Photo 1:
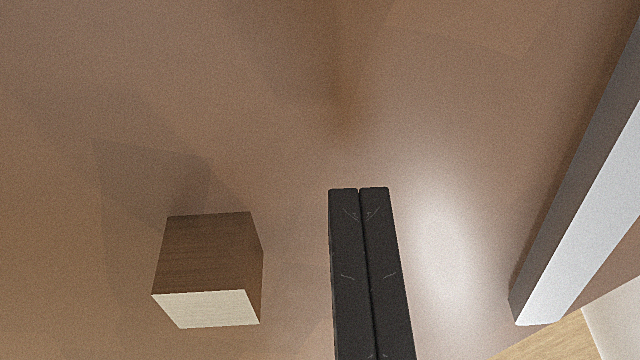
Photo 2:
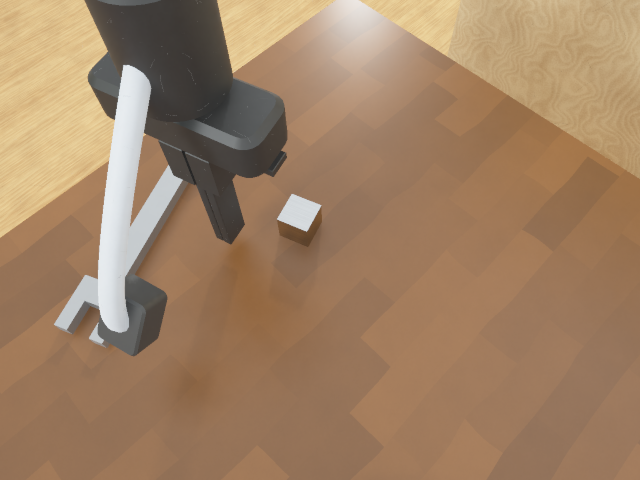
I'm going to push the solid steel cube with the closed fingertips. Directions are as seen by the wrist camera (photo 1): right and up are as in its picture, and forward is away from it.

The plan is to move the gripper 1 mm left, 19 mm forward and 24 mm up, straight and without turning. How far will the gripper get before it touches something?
About 17 mm
